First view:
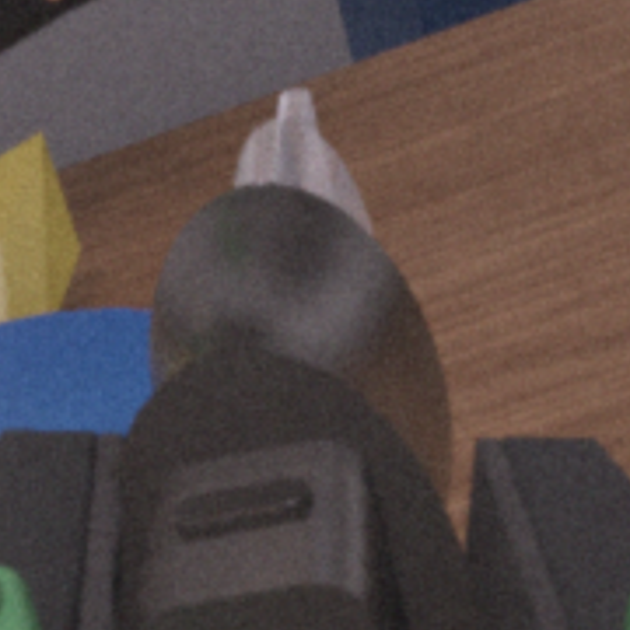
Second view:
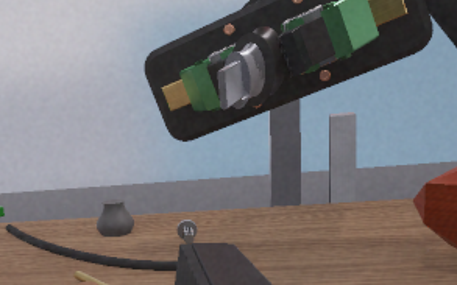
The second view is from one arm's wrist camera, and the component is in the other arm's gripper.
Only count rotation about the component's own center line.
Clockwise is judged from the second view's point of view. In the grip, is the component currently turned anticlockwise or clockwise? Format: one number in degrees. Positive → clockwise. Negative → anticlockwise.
16

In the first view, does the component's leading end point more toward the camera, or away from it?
Away
